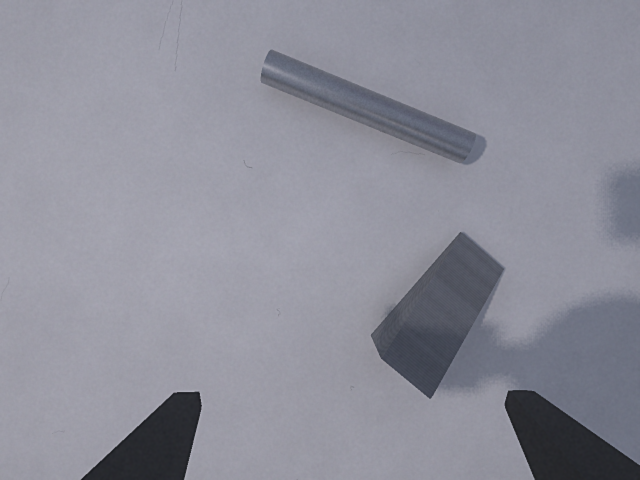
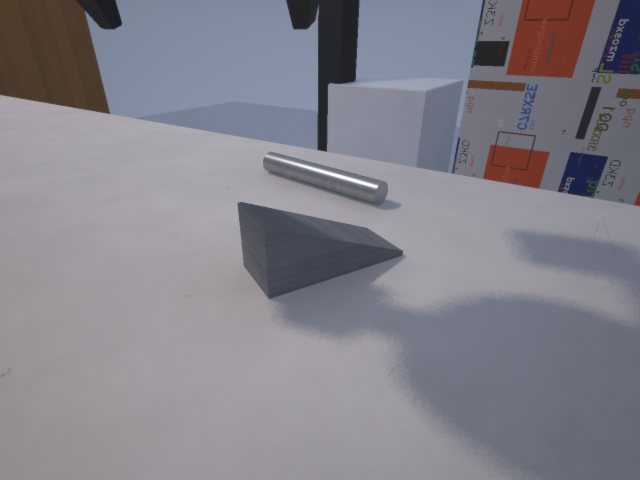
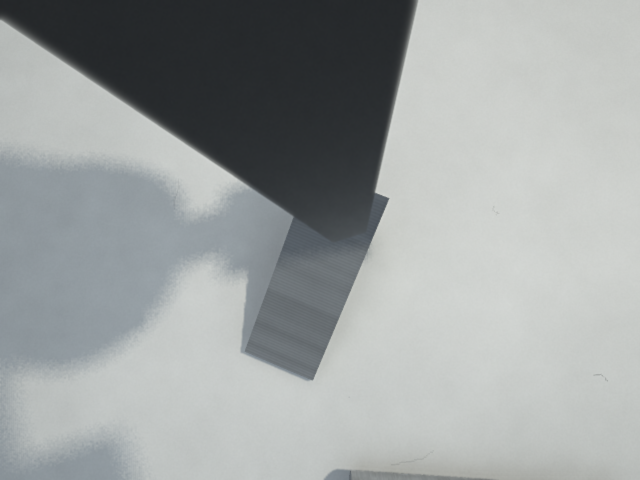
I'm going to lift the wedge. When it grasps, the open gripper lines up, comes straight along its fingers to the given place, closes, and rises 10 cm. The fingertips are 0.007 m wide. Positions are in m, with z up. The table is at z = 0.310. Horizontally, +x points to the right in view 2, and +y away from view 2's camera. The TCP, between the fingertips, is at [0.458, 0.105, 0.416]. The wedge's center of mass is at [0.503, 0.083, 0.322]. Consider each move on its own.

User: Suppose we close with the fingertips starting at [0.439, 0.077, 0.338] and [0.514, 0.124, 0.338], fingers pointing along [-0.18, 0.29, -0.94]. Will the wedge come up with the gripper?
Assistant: No

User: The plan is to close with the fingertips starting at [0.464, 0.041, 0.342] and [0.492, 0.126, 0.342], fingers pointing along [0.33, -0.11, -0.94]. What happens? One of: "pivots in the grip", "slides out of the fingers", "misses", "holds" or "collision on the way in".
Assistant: slides out of the fingers

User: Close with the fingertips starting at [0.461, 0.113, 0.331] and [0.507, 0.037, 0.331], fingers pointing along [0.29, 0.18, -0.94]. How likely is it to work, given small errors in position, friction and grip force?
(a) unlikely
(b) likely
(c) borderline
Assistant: b
